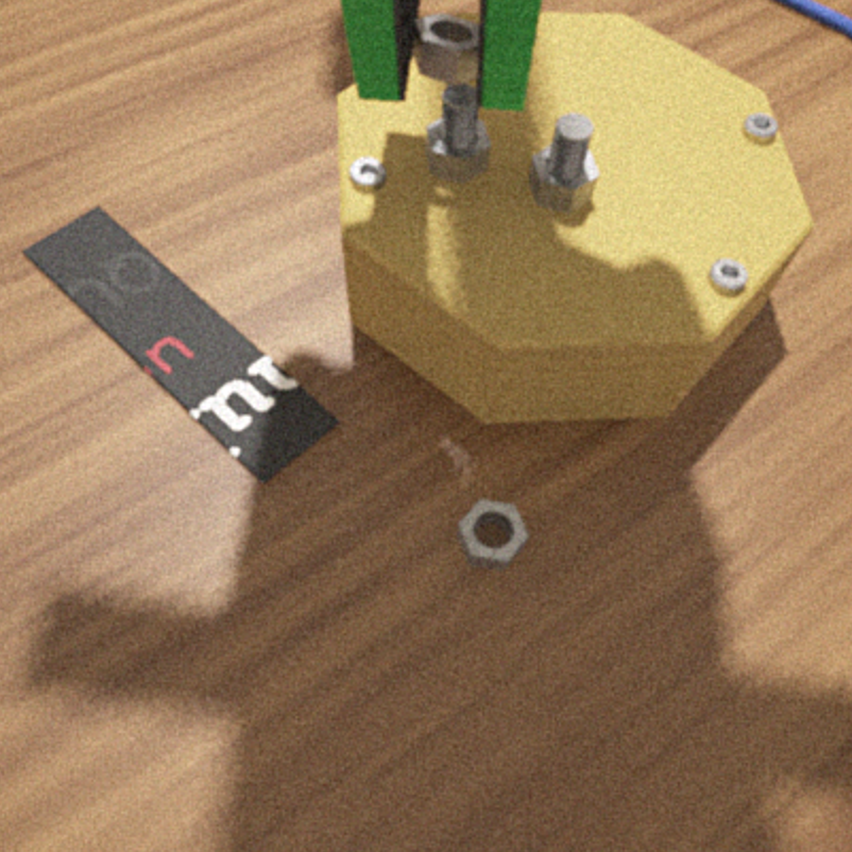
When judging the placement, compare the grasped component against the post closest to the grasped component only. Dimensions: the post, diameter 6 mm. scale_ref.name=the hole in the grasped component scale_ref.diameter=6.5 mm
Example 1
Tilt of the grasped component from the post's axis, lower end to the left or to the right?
left

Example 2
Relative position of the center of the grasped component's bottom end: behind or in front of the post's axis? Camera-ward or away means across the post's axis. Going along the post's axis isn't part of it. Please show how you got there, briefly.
Lower end at (446, 67), post at (461, 94)
Gap along the axis ≈ 2.9 mm
Pushed straight on, it lands at (445, 85)
Its miss has a component of 7.3 px away from the viewer
Scale that way ≈ 4.36 px/mm
Offset = 7.3 / 4.36 = 1.7 mm
=> behind

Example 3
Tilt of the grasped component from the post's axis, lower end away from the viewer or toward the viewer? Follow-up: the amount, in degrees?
toward, 9 deg
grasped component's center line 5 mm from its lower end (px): (451, 32)
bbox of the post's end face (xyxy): [442, 81, 479, 107]
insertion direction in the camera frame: [-0.05, 0.42, 0.91]
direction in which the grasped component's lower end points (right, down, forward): [-0.15, 0.55, 0.82]
